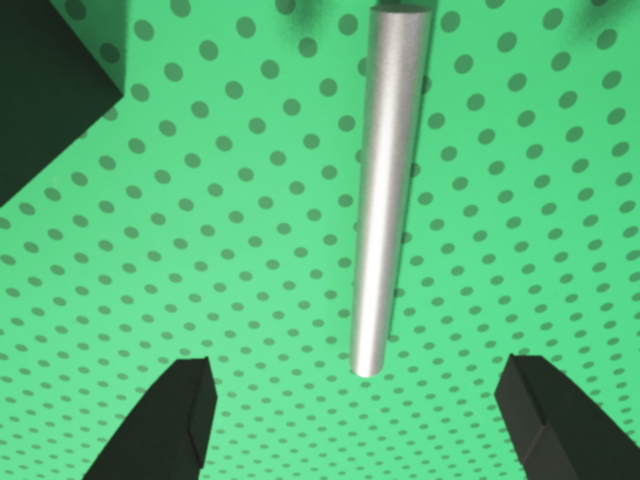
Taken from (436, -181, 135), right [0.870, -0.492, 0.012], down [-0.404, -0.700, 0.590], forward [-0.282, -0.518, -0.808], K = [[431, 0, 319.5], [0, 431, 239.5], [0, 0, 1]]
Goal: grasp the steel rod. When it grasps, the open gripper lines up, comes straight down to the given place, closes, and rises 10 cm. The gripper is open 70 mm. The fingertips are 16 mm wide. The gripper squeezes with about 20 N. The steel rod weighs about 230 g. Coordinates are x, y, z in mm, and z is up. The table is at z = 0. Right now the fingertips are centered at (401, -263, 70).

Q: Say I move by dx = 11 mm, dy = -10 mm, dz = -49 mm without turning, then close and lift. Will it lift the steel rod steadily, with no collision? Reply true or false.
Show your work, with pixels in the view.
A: Open fingertips: (284, 259) and (490, 258)
Their height above the table: 21 mm
Way in: clear.
Between the pads: nothing. They close 5 mm short of it.
Answer: false
